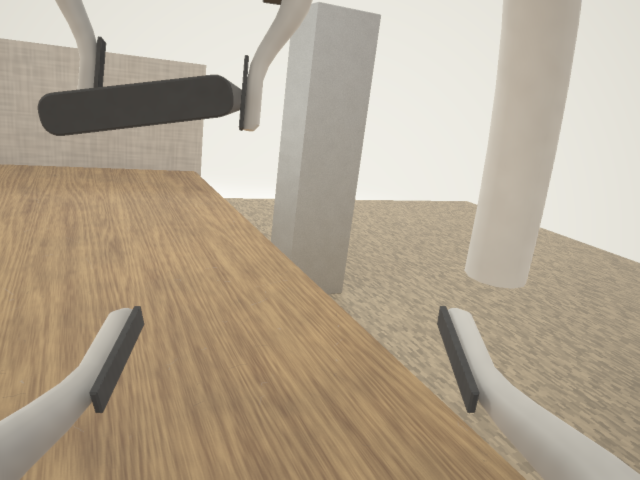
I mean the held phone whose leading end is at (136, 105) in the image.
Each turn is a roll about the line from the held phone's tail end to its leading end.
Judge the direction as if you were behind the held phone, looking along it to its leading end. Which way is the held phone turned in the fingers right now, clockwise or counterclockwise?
Clockwise
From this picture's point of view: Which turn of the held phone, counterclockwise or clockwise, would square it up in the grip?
Clockwise
